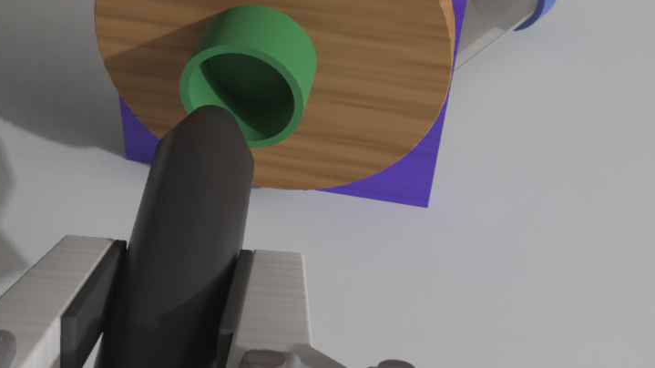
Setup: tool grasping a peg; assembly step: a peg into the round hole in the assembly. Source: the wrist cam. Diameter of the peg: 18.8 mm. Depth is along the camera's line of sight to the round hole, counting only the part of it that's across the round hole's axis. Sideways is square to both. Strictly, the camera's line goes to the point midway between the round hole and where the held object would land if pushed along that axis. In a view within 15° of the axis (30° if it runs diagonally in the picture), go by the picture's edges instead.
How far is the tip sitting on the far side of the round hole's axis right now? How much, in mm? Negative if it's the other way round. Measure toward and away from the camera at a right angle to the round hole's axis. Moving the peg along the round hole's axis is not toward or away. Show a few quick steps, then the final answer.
Tip at (212, 123), round hole at (241, 98)
Gap along the axis ≈ 13.7 mm
Pushed straight in, it lands at (230, 84)
Its miss has a component of 9.0 px toward the camera
Scale that way ≈ 3.67 px/mm
Offset = 9.0 / 3.67 = 2.5 mm
So: -2.5
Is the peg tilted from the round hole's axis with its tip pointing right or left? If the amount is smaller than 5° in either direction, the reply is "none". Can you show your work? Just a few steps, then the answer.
Tip at (212, 123)
50 mm back along its center line: (167, 331)
If it were straight, that would be at (126, 323)
The difference has a component of 41.6 px right
At about 6.56 px/mm, that's 41.6 / 6.56 = 6.3 mm
Its back end leans asin(6.3 / 50) = 7° that way, so its tip points left
So: left
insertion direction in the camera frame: [0.18, -0.61, 0.77]
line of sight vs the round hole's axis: 39°
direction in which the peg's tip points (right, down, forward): [0.05, -0.63, 0.77]
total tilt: 7°
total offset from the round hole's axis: 4.1 mm
